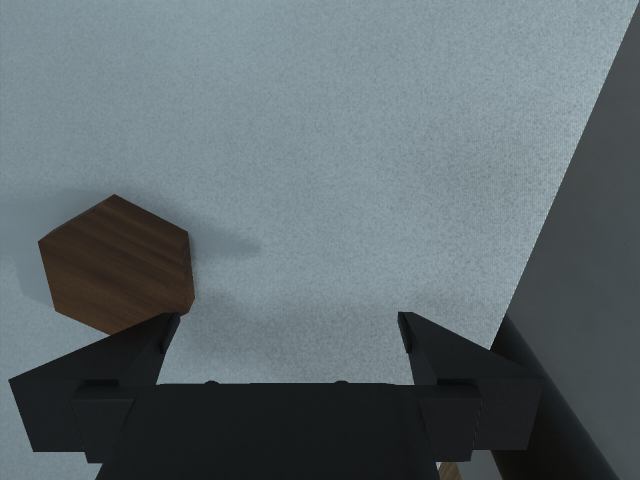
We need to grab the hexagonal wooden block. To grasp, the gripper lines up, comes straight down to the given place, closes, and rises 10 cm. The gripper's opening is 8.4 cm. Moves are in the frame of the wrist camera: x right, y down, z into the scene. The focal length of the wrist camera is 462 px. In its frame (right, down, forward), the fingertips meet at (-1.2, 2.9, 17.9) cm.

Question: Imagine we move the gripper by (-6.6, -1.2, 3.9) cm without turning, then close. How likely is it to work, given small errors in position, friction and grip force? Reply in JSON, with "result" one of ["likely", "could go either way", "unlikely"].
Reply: {"result": "unlikely"}
